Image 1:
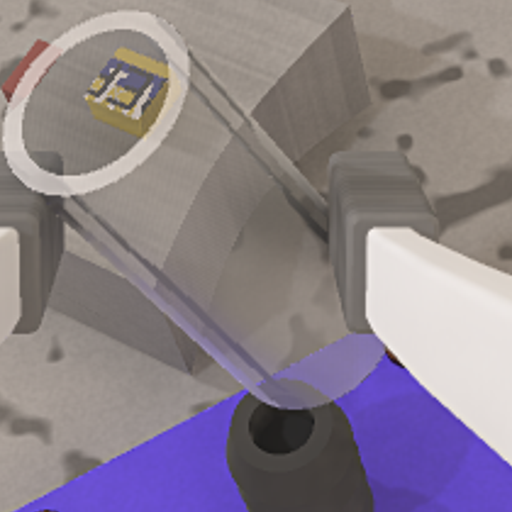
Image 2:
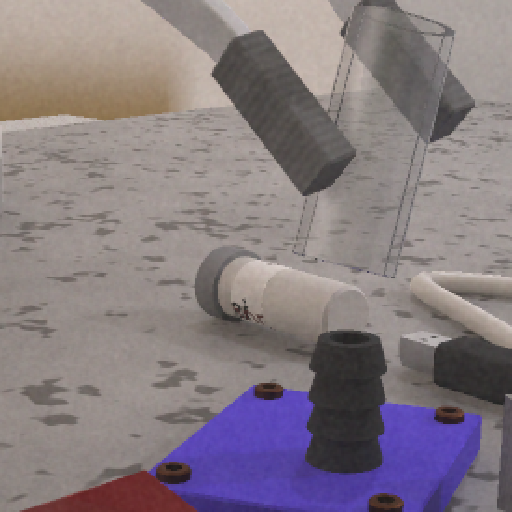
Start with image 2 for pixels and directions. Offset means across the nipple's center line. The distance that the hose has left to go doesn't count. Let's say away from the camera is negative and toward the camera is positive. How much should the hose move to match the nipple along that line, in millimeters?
-6.4 mm
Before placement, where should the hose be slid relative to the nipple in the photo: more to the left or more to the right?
It should be slid more to the right.
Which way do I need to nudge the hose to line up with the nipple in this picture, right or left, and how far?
Right, 1.6 mm
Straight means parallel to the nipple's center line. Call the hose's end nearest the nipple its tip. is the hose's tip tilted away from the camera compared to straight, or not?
no
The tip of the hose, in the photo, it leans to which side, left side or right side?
left
